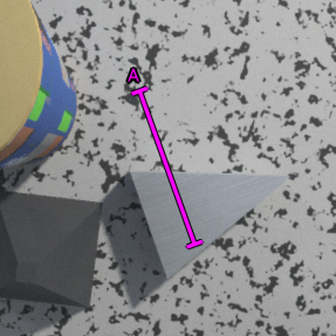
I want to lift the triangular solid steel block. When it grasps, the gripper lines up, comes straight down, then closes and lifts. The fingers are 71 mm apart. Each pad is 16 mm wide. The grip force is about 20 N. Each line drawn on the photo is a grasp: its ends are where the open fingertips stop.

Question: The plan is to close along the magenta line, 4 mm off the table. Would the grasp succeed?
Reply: No
